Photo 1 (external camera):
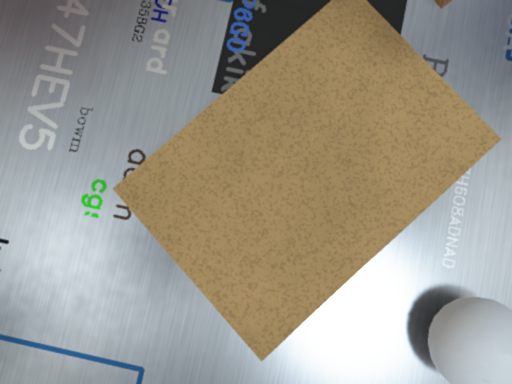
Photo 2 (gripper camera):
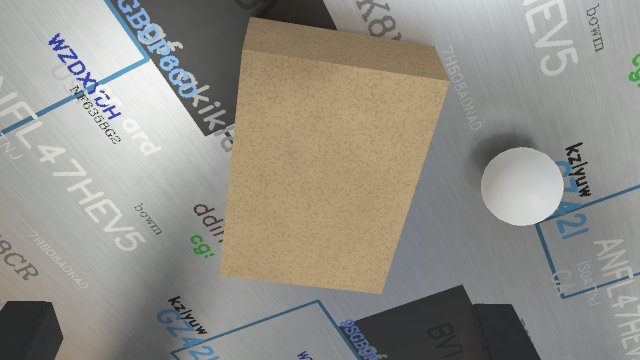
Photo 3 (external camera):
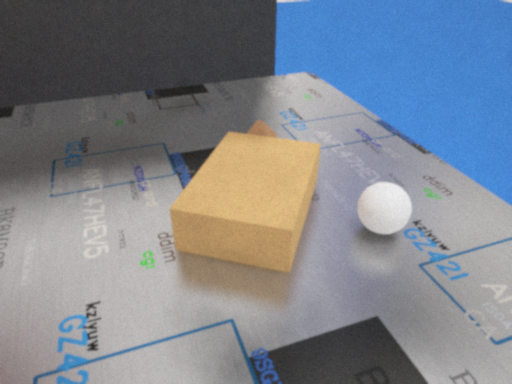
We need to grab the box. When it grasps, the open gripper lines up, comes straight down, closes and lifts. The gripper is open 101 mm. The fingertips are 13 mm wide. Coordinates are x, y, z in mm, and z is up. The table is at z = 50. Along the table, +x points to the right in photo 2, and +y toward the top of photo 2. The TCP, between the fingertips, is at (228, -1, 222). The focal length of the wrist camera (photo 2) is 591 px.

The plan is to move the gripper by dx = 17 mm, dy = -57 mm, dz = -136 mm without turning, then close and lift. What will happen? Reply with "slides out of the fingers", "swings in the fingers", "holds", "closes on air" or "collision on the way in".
holds
